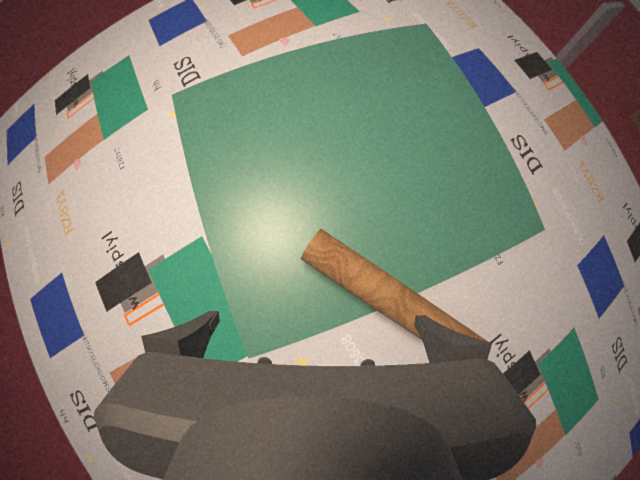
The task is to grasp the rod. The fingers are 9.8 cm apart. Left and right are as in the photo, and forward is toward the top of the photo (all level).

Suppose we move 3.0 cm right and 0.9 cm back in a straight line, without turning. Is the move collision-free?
Yes
